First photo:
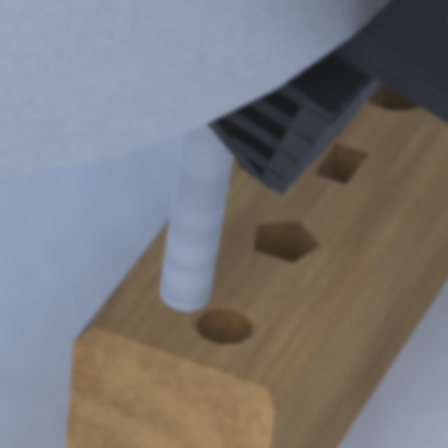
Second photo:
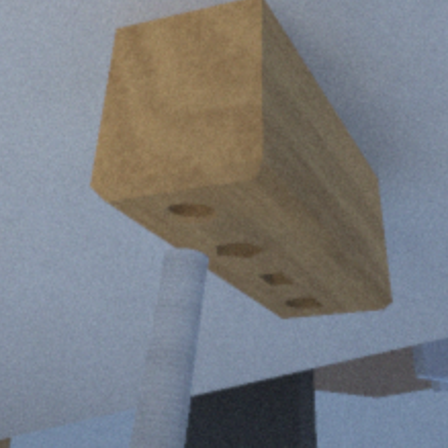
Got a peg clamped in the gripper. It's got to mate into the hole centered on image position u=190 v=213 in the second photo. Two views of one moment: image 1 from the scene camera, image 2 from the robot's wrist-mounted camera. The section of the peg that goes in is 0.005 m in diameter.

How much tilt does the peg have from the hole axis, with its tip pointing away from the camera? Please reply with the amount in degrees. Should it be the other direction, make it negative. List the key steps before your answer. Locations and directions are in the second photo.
Tip at [186, 256]
10 mm back along its center line: [169, 361]
If it were straight, that would be at [178, 362]
The difference has a component of 0.6 px towards the camera
At about 1.89 px/mm, that's 0.6 / 1.89 = 0.3 mm
Its rear end leans asin(0.3 / 10) = 2° that way, so its tip points away from the camera
Answer: 2
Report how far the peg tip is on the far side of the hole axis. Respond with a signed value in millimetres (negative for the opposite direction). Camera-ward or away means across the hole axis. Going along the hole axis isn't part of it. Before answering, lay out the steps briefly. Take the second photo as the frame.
The second photo: tip at [186, 256], hole at [190, 213]
The first photo: tip at [184, 293], hole at [225, 322]
Let g be the gap along the axis, d the offset away from the second photo's camera, and s the offset to the right in the second photo
s ≈ -0.2 mm
In the second photo it looks 4.4 mm out along the axis: 0.94 g + 0.33 d = 4.4
In the first photo it looks -4.3 mm across the axis (right is positive): 0.73 d - 0.69 s = -4.3
Solving: g = 6.8 mm, d = -6.1 mm
Answer: -6.1
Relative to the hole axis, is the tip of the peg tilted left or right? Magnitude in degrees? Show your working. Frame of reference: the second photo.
Tip at [186, 256]
10 mm back along its center line: [169, 361]
If it were straight, that would be at [178, 362]
The difference has a component of 9.0 px left
At about 10.11 px/mm, that's 9.0 / 10.11 = 0.9 mm
Its rear end leans asin(0.9 / 10) = 5° that way, so its tip points right
Answer: 5 degrees right
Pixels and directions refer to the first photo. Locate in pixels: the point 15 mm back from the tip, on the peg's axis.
[202, 181]
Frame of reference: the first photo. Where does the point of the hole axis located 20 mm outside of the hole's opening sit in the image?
[243, 164]
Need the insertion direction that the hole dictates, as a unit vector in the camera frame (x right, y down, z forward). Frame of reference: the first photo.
[-0.01, 0.76, 0.65]
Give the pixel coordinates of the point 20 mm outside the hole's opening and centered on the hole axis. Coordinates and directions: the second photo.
[178, 409]
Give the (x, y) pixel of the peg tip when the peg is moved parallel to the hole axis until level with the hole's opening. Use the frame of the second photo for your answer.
[190, 194]
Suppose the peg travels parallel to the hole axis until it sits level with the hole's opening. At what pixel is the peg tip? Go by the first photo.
[179, 345]
